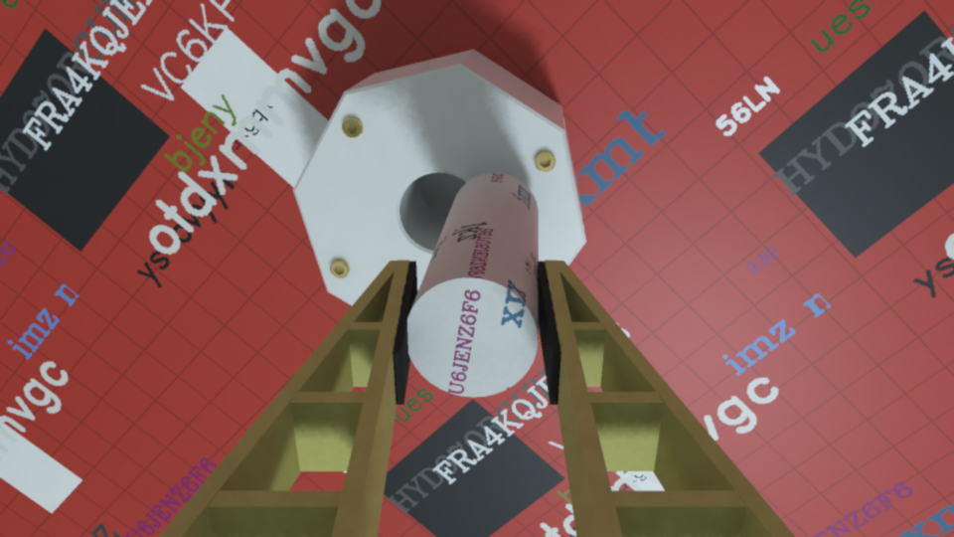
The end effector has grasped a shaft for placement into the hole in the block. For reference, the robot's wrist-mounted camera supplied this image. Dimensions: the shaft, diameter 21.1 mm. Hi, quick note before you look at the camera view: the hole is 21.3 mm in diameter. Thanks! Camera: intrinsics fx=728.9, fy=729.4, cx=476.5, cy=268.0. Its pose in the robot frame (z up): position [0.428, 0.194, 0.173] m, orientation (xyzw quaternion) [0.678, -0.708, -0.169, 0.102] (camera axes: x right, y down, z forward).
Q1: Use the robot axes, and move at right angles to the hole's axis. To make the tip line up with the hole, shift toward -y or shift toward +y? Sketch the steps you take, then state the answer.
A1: Move to the right ≈ -13.1 mm, along [-0.35, -0.94, 0.00]
Move away from the viewer ≈ 6.9 mm, along [-0.94, 0.35, 0.00]
y: -13.1 × -0.94 + 6.9 × 0.35 = 14.7 mm
=> +y

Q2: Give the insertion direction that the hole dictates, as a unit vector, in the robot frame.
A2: [0.00, 0.00, -1.00]

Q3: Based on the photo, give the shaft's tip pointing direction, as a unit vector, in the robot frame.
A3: [-0.01, 0.01, -1.00]

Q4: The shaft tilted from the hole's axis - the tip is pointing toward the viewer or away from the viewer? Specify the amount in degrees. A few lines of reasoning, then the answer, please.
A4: If it were straight, the shaft would be seen about 18° from end-on
It's seen about 18° from end-on
Its tail end leans 18 - 18 = 0°
=> 0°

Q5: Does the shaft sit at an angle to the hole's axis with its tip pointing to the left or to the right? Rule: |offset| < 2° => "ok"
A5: ok

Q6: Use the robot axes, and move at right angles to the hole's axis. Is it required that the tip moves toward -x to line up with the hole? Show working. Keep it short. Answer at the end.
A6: Move to the right ≈ -13.1 mm, along [-0.35, -0.94, 0.00]
Move away from the viewer ≈ 6.9 mm, along [-0.94, 0.35, 0.00]
x: -13.1 × -0.35 + 6.9 × -0.94 = -1.9 mm
=> yes

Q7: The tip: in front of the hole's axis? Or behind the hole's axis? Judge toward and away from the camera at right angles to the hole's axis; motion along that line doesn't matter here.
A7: in front

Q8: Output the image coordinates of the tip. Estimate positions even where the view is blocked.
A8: [495, 215]

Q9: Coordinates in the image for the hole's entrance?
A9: [440, 213]

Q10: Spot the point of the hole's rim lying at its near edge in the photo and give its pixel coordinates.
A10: [451, 175]

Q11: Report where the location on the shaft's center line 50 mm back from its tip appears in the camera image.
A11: [478, 298]

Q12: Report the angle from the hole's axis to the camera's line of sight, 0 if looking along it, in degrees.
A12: 20°

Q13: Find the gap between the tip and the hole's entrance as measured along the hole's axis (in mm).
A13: 8.5 mm

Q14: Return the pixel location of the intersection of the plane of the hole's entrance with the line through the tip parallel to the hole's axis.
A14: [497, 205]

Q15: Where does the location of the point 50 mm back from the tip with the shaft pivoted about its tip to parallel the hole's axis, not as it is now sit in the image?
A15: [477, 302]

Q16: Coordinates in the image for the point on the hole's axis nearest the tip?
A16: [435, 224]

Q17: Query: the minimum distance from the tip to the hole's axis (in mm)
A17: 14.9 mm
